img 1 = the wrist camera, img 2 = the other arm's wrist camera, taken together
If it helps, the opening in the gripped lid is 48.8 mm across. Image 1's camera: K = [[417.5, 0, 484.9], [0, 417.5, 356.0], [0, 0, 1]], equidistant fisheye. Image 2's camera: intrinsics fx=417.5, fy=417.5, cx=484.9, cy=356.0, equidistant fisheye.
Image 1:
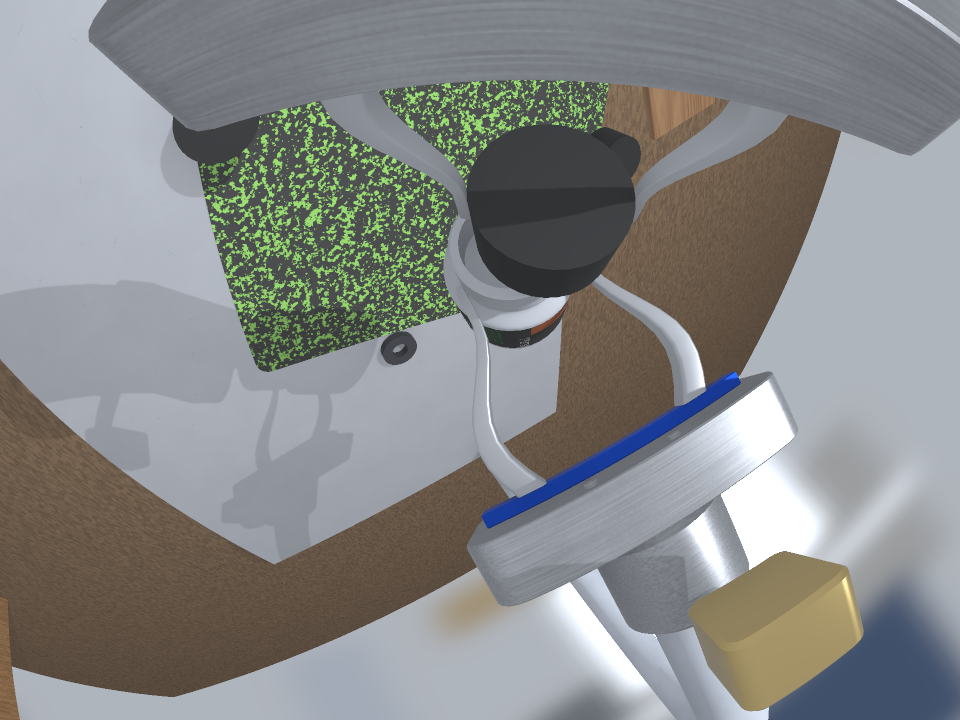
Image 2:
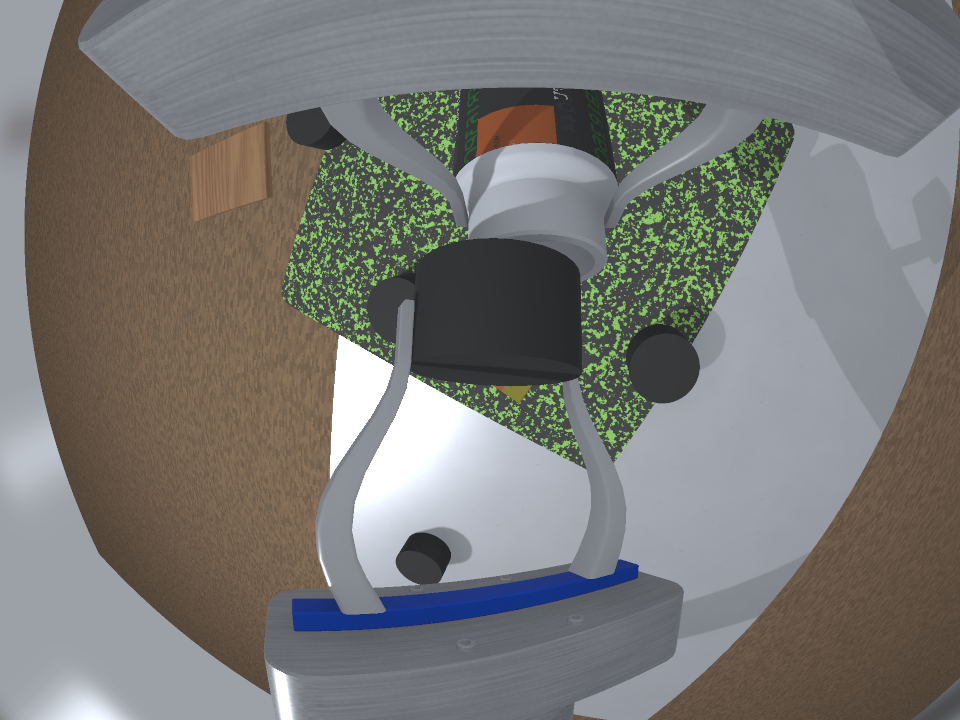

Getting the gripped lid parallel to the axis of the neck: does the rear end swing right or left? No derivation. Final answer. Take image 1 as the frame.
Left

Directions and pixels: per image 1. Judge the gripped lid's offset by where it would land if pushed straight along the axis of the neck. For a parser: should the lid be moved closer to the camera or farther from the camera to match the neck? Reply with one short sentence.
It should be moved closer to the camera.

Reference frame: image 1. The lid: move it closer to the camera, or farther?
Closer

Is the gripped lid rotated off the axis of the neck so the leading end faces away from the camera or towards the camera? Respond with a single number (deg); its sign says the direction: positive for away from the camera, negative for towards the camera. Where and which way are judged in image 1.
+1

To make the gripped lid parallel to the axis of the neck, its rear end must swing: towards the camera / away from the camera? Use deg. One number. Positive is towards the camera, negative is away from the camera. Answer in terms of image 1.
-1
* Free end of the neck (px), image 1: (507, 241)
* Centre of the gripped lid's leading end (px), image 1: (544, 231)
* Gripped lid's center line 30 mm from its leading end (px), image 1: (552, 192)
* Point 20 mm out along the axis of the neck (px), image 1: (505, 218)
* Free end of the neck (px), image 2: (537, 265)
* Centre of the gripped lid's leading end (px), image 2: (498, 276)
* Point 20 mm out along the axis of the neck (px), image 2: (538, 321)
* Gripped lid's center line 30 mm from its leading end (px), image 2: (494, 368)
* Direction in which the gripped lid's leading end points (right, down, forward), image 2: [0.04, -0.98, 0.21]
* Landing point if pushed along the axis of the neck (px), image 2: (498, 258)
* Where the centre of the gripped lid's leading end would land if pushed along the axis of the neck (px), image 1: (544, 237)
